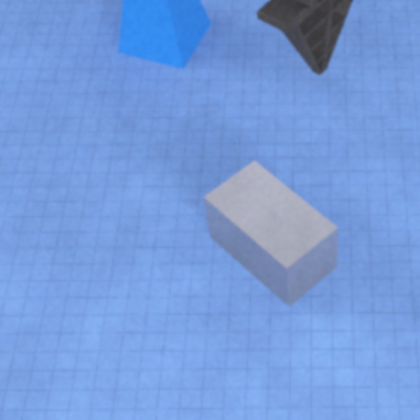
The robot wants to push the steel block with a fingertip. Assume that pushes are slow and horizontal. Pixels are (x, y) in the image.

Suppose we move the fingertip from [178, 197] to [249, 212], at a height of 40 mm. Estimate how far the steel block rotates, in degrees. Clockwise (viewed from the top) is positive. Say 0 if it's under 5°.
0
